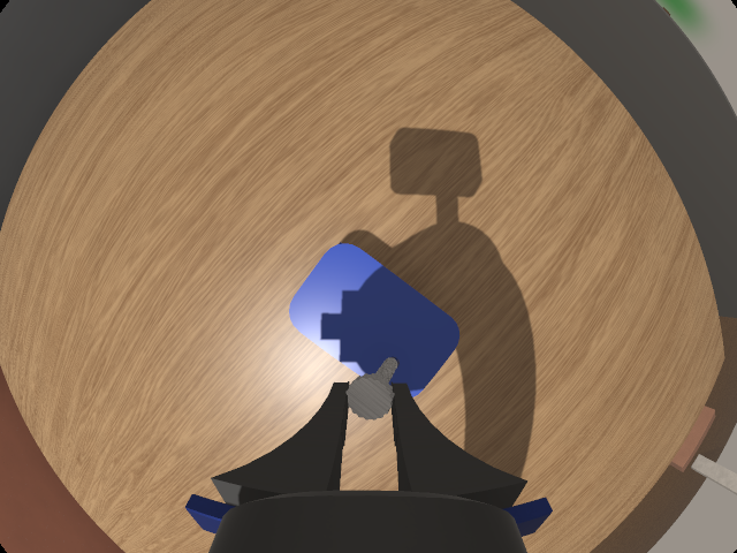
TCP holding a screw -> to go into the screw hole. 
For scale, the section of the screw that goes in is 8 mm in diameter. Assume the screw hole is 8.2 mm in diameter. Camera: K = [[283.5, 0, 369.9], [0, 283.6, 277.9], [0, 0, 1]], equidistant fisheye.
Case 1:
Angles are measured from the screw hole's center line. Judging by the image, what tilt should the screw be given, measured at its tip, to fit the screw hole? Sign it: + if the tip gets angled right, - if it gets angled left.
-14°
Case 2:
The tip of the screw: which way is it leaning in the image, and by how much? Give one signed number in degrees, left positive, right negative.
-14°
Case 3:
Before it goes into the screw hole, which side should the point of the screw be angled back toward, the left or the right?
It should be angled back toward the left.
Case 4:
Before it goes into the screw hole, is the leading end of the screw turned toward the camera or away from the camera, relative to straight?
away
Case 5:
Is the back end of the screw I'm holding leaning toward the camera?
Yes.
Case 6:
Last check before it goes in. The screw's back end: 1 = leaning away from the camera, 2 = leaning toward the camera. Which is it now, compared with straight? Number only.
2
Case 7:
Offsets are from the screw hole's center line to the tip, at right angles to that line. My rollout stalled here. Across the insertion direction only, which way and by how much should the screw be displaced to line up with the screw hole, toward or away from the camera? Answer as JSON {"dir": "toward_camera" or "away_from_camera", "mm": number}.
{"dir": "away_from_camera", "mm": 2.1}
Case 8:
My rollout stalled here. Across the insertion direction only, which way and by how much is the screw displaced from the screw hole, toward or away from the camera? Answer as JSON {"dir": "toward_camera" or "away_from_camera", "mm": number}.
{"dir": "toward_camera", "mm": 2.1}
